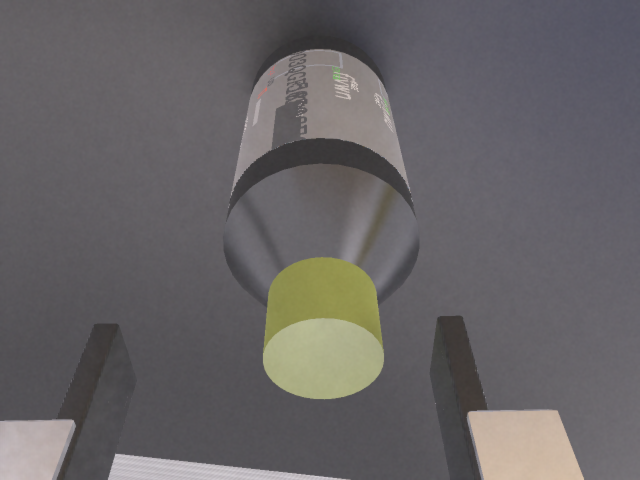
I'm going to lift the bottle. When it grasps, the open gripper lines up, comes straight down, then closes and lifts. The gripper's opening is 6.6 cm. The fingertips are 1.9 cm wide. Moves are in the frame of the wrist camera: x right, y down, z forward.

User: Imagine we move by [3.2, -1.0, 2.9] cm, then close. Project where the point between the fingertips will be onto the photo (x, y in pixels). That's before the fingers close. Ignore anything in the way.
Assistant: [408, 291]

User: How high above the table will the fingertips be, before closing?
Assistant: 11.4 cm

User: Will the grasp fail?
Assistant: Yes.

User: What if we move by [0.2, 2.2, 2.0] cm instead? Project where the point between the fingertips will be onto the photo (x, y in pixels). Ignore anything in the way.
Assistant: [294, 421]

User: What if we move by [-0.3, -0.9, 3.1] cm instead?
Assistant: [275, 296]

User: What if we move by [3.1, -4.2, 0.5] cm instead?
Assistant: [421, 161]

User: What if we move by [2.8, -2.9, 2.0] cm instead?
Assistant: [398, 220]

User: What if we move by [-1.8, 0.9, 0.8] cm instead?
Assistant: [205, 381]

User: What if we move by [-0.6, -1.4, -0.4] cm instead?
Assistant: [249, 288]

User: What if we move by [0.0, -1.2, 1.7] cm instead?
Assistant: [285, 287]

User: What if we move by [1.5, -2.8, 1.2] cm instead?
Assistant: [347, 220]
